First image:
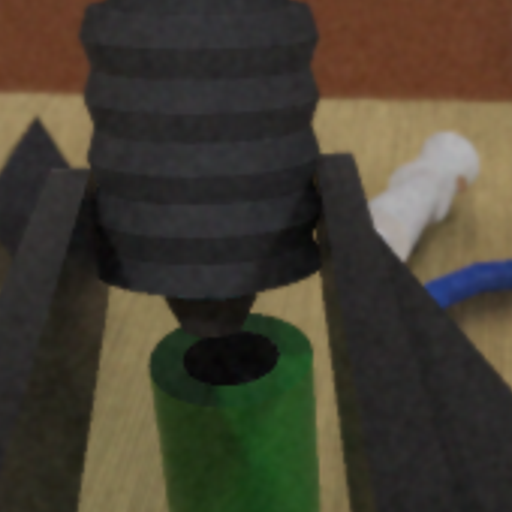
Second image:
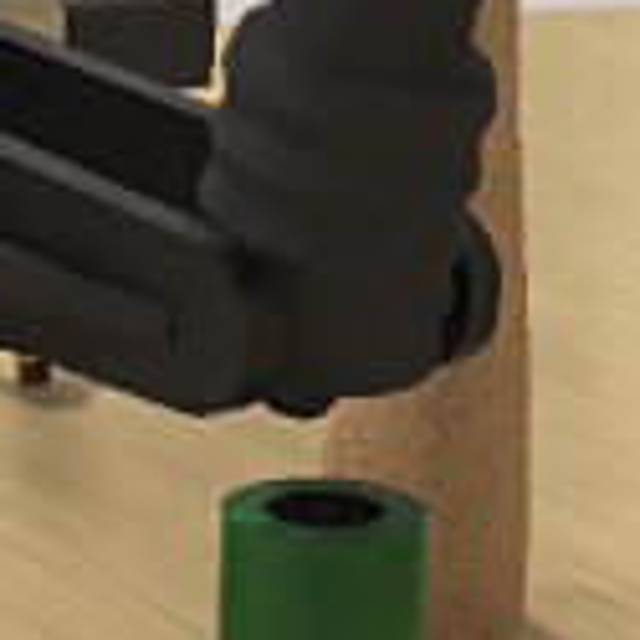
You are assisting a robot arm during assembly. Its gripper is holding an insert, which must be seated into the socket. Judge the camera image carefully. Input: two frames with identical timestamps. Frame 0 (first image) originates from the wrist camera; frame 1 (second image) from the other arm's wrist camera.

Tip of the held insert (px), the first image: x=212, y=327

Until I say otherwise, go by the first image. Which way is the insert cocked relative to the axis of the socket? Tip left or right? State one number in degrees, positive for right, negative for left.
-3

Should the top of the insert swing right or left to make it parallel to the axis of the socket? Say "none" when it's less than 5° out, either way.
none
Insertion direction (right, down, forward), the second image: [-0.03, 0.94, 0.34]
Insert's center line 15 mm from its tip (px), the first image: x=206, y=173
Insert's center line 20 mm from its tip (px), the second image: x=341, y=173

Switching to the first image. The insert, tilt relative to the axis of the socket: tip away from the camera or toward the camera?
Toward
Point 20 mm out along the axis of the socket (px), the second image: x=335, y=260
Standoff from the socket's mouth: 7.3 mm
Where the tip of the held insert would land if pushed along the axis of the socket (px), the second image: x=291, y=489
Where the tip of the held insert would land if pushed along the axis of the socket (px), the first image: x=218, y=389
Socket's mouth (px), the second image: x=324, y=508
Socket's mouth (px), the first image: x=231, y=357
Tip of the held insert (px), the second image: x=294, y=402

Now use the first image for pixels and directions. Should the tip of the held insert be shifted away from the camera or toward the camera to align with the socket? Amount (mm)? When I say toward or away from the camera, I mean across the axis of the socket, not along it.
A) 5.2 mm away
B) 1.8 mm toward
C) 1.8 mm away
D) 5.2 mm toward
A

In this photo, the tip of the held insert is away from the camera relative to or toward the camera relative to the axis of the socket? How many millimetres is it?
Toward, 5.2 mm

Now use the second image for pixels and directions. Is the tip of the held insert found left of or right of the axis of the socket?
Left
